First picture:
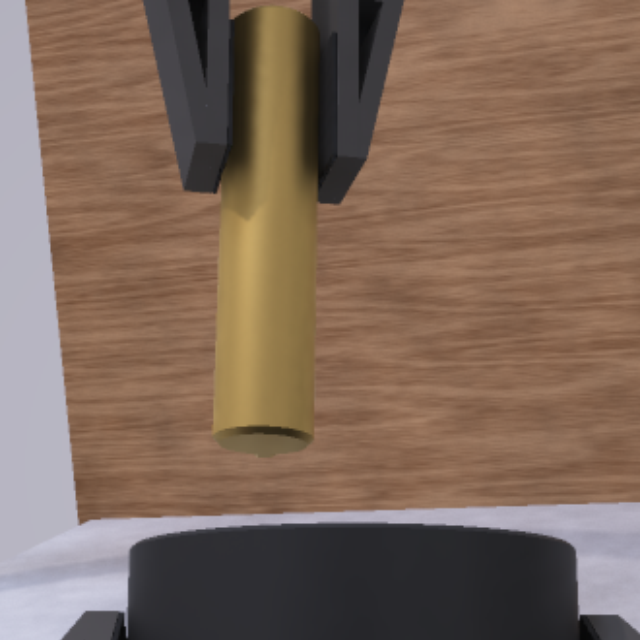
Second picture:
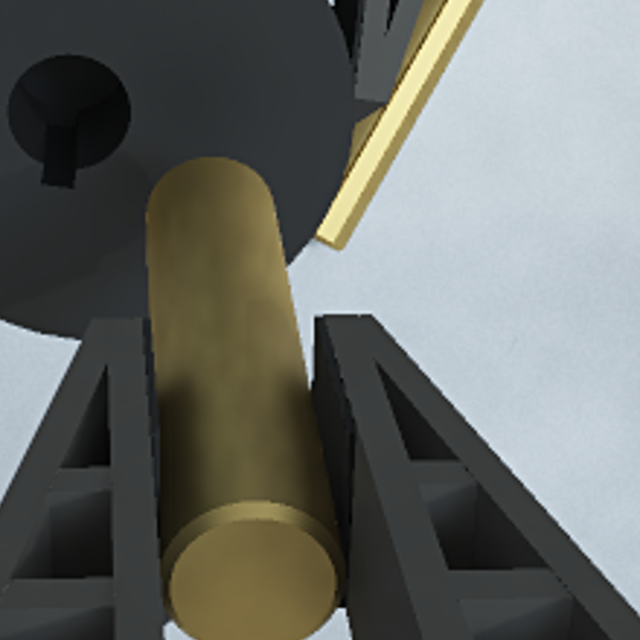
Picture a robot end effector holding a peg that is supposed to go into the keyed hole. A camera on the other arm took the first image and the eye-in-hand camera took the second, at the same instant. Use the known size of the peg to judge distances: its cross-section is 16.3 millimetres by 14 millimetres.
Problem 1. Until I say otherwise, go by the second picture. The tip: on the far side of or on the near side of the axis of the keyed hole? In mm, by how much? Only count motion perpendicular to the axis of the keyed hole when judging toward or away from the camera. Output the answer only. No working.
far side, 7 mm
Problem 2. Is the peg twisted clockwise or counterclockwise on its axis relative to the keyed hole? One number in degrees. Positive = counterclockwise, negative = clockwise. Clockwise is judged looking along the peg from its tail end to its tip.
-1.3
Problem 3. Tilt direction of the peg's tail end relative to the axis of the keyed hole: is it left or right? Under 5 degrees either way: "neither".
neither
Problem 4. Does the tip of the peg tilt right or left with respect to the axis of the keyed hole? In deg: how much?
right, 1.2 degrees
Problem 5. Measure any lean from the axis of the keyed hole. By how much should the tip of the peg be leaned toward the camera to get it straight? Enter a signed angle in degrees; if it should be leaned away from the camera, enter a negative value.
-1.7°
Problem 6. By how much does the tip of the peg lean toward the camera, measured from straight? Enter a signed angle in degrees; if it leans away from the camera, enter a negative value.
1.7°
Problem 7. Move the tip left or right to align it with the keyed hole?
left
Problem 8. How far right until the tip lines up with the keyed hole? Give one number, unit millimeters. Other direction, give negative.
-15
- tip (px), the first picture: [263, 444]
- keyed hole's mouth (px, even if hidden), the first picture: [384, 550]
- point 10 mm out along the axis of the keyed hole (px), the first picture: [383, 476]
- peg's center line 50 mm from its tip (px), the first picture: [271, 114]
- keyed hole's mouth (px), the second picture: [69, 112]
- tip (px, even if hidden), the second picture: [210, 212]
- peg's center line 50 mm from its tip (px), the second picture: [240, 478]
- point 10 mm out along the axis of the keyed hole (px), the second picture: [68, 144]
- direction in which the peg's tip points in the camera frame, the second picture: [-0.01, -0.40, 0.92]
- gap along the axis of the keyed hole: 15 mm
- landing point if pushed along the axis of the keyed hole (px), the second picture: [201, 160]
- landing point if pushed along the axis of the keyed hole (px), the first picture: [261, 552]
